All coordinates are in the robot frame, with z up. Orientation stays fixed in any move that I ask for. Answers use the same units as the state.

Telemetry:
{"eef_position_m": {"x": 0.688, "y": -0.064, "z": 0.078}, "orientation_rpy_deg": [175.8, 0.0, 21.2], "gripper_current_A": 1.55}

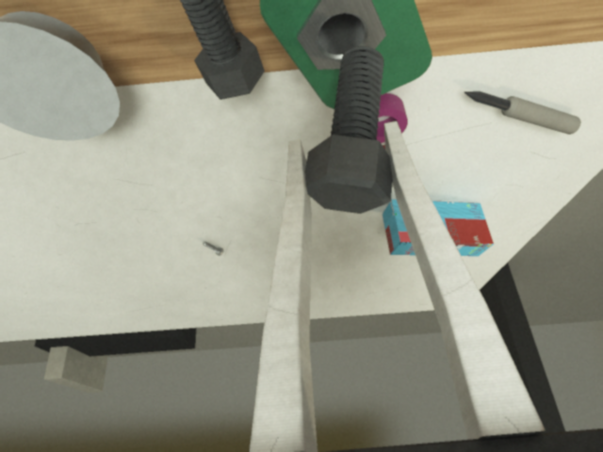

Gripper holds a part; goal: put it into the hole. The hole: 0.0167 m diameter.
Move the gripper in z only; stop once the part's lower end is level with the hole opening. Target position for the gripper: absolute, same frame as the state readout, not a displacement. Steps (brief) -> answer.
Now at {"x": 0.688, "y": -0.064, "z": 0.078}
Move by {"x": 0.000, "y": 0.000, "z": -0.005}
x: 0.688 + 0.000 = 0.688
y: -0.064 + 0.000 = -0.064
z: 0.078 - 0.005 = 0.073
Answer: {"x": 0.688, "y": -0.064, "z": 0.073}
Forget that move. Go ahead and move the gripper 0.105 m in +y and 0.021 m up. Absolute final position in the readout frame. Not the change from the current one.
{"x": 0.688, "y": 0.041, "z": 0.099}
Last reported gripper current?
1.55 A
